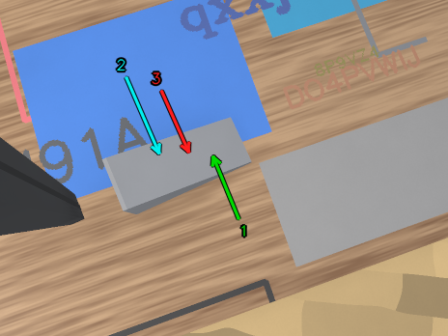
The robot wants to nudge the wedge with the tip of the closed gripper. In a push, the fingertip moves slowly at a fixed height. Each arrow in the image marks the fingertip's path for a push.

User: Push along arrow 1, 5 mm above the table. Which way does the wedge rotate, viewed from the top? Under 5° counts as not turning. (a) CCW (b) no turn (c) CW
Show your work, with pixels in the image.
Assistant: The push goes from (238, 218) to (213, 156).
In the image, it goes mostly up.
The center of mass is at (166, 169).
The push's line passes right of the center of mass.
Pushing up, right of the center of mass, turns it counterclockwise.
Answer: a
